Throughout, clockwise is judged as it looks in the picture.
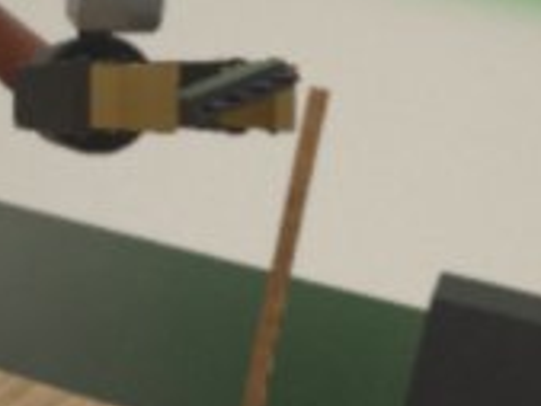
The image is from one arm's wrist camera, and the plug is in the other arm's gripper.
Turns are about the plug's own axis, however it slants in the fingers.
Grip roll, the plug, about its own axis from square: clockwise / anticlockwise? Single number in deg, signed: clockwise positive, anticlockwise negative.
-21
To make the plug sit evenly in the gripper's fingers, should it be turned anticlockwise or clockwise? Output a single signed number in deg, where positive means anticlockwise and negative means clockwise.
-21
